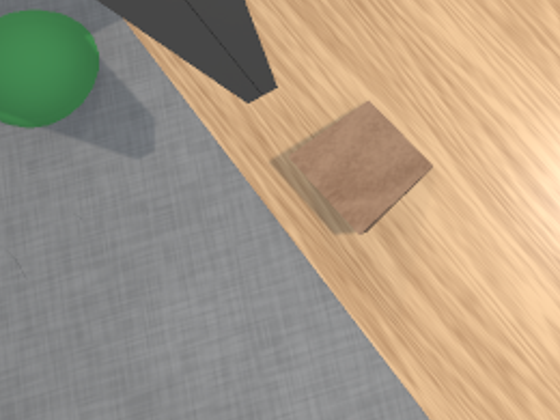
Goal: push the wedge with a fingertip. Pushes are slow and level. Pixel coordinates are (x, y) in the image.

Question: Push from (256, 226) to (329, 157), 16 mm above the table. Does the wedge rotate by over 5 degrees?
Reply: Yes
